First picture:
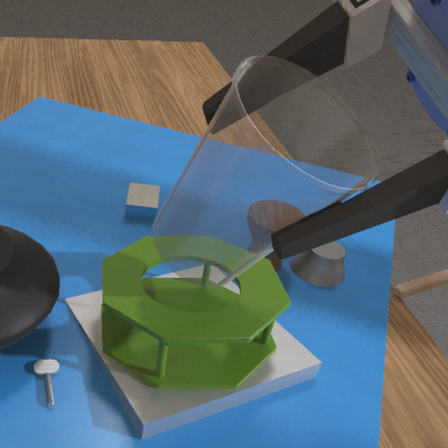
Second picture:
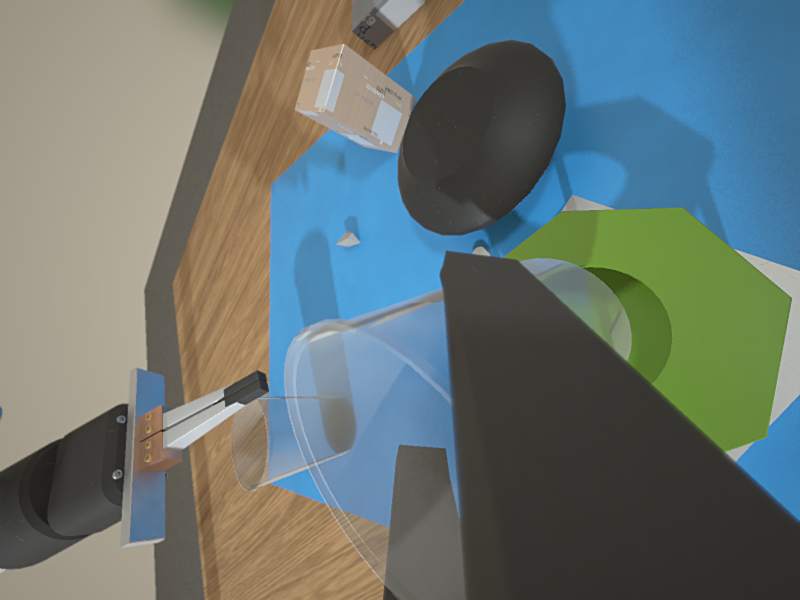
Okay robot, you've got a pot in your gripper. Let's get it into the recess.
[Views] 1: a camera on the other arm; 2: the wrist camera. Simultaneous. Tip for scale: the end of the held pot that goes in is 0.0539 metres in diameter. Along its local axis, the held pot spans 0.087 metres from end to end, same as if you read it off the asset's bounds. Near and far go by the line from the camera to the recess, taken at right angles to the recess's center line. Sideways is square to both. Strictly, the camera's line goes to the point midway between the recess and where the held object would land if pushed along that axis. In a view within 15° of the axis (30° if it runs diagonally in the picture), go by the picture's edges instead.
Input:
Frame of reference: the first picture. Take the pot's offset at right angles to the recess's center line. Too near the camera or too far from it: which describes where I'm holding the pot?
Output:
Too near the camera.
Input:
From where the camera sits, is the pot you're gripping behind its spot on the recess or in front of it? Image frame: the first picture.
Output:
In front
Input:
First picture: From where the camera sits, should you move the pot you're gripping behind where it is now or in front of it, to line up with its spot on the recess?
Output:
Behind
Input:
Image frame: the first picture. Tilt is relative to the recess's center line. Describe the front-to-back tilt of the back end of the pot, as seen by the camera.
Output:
Leaning toward the camera
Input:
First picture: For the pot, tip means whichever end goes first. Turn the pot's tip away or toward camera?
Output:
toward
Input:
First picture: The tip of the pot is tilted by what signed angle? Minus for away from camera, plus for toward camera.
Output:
-16°
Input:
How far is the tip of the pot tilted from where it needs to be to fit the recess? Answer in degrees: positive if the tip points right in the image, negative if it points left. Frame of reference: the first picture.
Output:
-25°
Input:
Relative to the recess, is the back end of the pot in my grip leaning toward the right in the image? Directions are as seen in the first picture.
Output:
Yes
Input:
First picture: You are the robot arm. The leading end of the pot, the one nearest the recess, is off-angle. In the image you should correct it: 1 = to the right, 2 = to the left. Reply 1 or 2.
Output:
1
